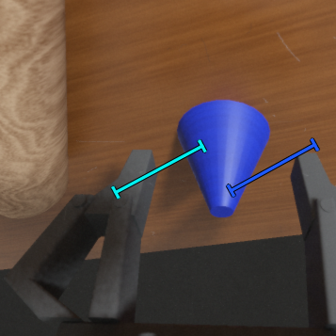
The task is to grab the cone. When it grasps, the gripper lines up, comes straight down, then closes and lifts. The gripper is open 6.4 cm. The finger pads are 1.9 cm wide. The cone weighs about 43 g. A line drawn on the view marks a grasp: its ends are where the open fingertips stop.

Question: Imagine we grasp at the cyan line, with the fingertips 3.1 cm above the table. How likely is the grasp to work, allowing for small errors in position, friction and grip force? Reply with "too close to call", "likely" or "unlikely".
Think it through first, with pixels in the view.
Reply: Open fingertips: (115, 192) and (202, 146)
Way in: clear.
Between the pads: nothing. They close 0.5 cm to the side of it.
Answer: unlikely
